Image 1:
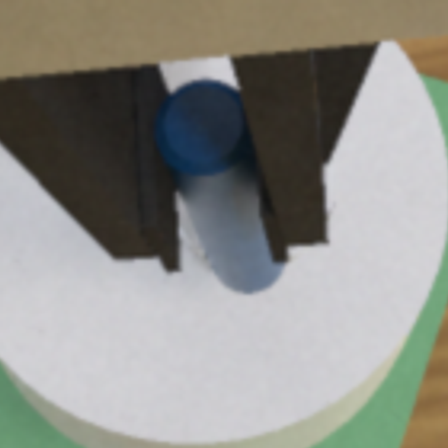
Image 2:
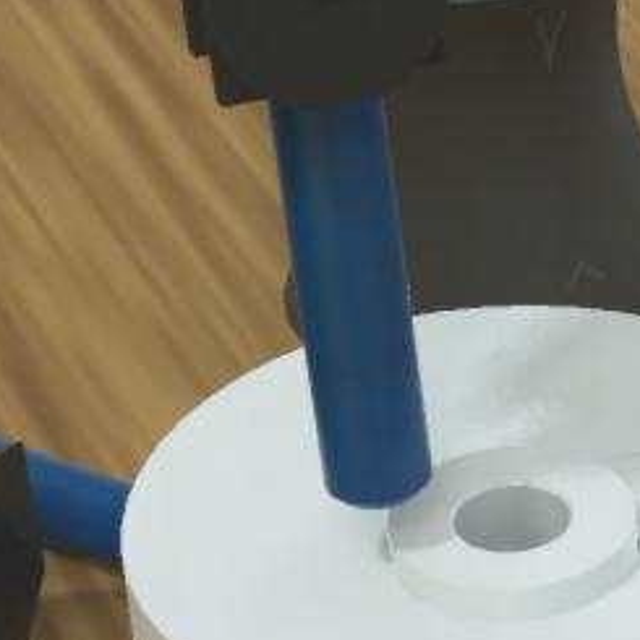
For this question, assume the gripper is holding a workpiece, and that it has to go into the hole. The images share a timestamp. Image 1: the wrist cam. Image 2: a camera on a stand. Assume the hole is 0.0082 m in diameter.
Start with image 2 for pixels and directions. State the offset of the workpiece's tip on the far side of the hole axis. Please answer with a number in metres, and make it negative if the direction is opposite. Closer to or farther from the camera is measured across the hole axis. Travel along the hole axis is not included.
-0.0011
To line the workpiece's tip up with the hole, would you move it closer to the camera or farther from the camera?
farther
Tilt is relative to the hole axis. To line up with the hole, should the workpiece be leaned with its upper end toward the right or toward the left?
Its upper end should be leaned toward the right.
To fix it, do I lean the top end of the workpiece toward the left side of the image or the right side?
Right side
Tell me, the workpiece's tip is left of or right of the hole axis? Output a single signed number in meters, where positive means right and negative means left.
-0.0088
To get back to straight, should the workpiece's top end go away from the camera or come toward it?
Toward
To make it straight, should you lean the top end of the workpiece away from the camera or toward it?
toward
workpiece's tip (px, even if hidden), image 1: [249, 258]
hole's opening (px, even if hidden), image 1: [251, 182]
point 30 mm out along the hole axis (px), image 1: [256, 87]
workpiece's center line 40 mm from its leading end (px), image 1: [213, 154]
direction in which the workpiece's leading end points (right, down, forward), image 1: [0.16, 0.14, 0.98]
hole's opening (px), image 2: [511, 516]
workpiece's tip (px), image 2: [380, 488]
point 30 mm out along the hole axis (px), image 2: [484, 137]
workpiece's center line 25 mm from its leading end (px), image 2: [333, 158]
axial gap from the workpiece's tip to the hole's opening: 0.0040 m
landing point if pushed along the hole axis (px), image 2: [384, 536]
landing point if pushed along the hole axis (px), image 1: [248, 267]
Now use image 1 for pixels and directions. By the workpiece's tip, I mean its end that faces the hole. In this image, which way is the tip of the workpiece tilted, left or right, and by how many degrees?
Right, 4.8 degrees
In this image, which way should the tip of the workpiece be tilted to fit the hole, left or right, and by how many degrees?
Left, 4.8 degrees
